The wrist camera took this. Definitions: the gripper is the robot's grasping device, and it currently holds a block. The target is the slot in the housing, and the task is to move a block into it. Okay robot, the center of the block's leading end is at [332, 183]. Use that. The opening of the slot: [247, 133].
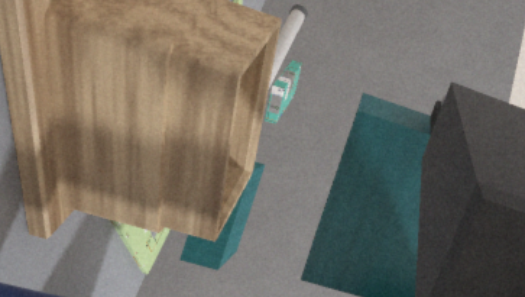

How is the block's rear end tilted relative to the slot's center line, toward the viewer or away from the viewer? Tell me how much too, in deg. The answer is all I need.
1 deg away

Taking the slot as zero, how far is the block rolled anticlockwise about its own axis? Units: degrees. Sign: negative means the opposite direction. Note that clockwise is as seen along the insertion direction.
-21

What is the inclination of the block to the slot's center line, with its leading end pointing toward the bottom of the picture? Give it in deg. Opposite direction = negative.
-1

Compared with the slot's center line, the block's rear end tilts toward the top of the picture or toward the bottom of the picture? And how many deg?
1 deg down

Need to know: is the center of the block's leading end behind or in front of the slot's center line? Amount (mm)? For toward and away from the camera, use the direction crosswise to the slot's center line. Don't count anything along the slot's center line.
Hard to tell from this view: probably between 3 mm in front and 7 mm behind. I'd look again from closer, or from another side.

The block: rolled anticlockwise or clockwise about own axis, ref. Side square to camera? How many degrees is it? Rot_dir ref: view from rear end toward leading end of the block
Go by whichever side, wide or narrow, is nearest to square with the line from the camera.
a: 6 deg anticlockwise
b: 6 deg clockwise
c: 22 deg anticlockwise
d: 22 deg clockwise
c
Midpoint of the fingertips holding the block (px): [435, 209]
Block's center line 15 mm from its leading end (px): [379, 197]
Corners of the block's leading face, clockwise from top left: [363, 92], [357, 110], [300, 280], [312, 240]
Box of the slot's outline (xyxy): [220, 35, 275, 224]
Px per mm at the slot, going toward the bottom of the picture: 3.3
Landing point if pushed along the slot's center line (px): [238, 154]
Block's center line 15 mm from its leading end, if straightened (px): [379, 197]
